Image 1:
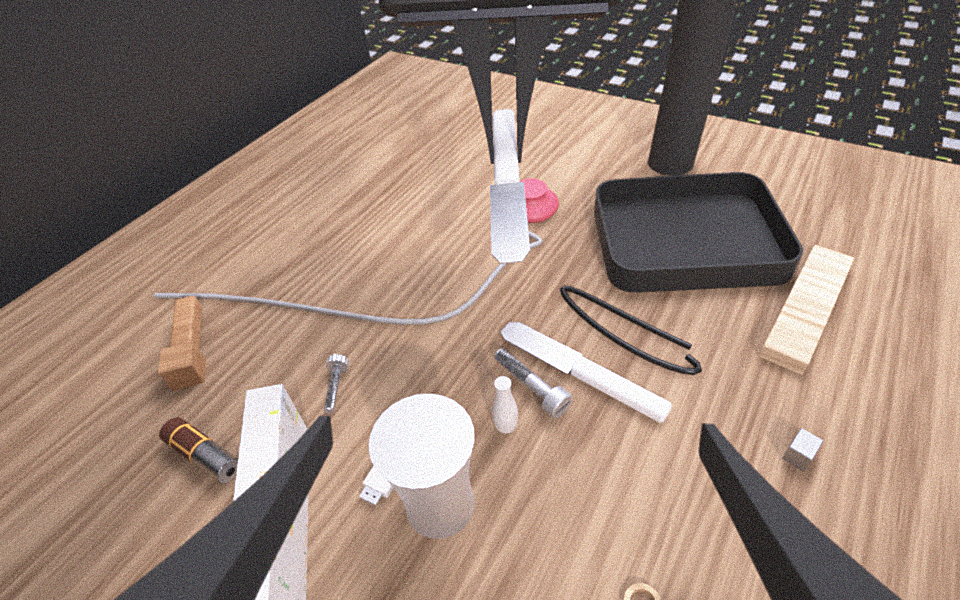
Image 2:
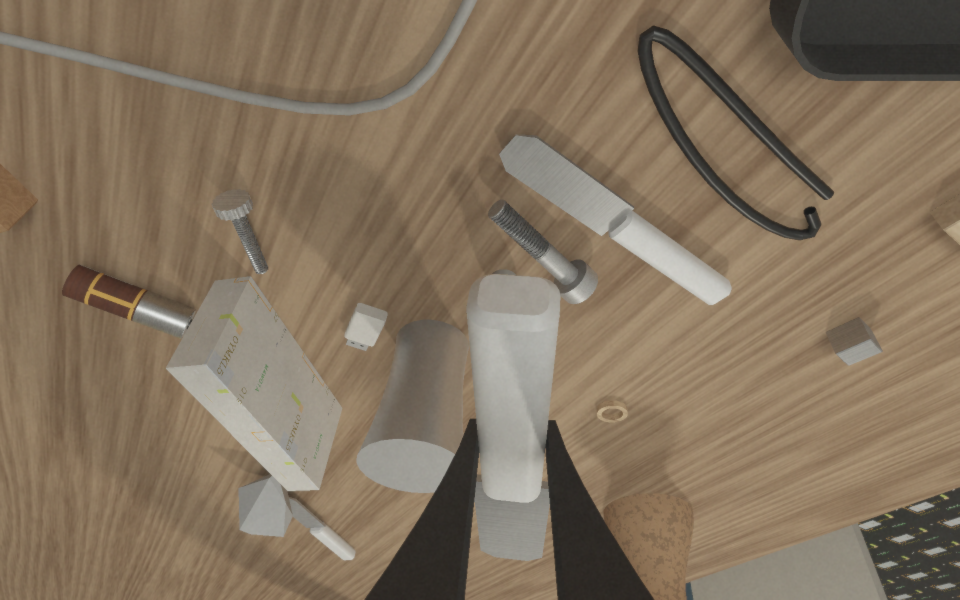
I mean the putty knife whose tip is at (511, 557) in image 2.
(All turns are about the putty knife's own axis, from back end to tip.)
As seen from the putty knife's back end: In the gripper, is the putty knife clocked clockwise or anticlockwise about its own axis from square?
clockwise
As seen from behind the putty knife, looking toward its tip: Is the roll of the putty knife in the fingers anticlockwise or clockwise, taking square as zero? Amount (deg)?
clockwise, 5 degrees
